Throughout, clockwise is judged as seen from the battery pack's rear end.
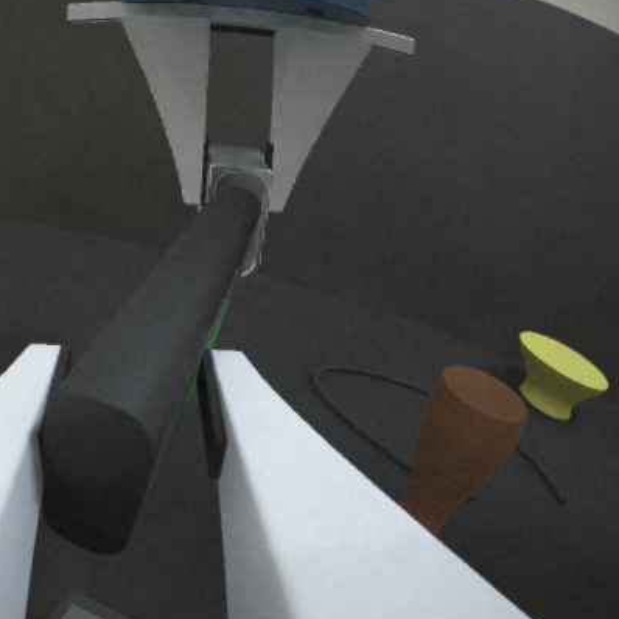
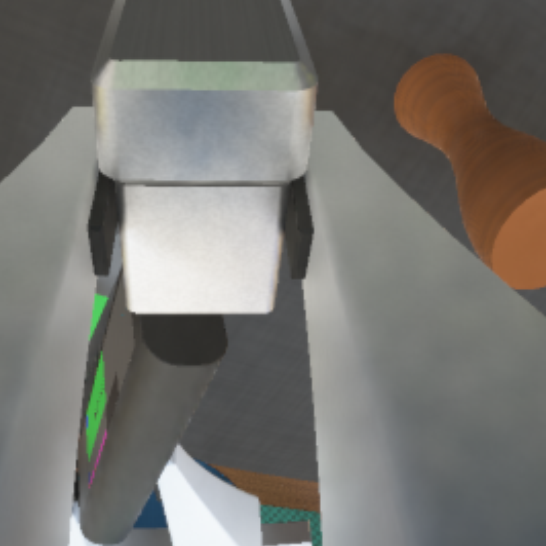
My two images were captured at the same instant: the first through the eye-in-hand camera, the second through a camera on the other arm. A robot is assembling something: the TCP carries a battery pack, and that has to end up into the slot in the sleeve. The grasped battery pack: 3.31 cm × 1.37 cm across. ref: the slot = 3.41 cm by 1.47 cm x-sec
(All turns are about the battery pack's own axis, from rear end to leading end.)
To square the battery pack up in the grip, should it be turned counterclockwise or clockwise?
Counterclockwise
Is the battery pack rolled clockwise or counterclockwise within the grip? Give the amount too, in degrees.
Clockwise, 8°
